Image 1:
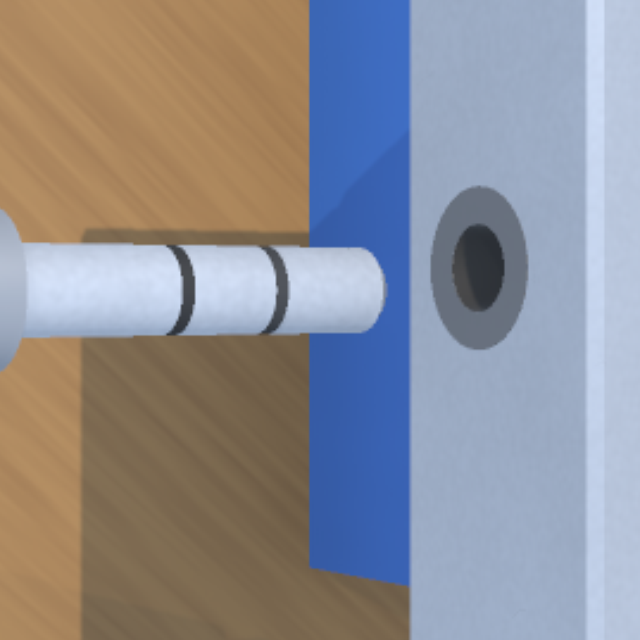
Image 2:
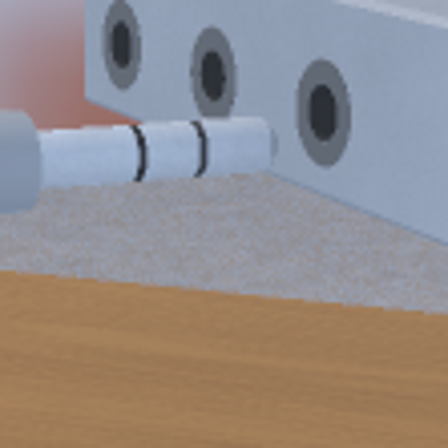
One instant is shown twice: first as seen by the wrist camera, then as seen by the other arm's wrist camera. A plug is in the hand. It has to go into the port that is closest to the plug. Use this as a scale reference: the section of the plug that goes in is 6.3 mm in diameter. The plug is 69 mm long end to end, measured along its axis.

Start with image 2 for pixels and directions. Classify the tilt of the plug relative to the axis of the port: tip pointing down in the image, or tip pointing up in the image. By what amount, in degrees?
0 deg
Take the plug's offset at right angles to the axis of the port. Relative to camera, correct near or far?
Far
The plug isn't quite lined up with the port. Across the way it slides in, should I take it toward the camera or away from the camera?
away
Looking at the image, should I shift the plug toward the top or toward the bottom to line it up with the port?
Shift it toward the top of the image.
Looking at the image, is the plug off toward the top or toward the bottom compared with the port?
It's off toward the bottom of the image.
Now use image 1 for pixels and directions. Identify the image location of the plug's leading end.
(370, 290)
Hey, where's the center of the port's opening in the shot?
(478, 268)
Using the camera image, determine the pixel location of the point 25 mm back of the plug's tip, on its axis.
(61, 290)
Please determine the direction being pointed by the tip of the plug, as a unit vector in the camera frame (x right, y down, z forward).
[0.79, 0.00, 0.62]
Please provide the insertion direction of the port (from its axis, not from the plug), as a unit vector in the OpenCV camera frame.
[0.79, 0.00, 0.62]
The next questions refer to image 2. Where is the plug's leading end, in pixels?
(267, 143)
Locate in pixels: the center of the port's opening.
(322, 113)
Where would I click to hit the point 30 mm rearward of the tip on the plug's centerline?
(22, 161)
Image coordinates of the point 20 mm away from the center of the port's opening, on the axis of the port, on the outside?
(165, 123)
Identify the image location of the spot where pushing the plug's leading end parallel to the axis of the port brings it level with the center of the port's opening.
(329, 139)
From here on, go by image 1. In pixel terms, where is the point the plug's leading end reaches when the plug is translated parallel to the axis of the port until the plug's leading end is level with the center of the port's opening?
(457, 290)
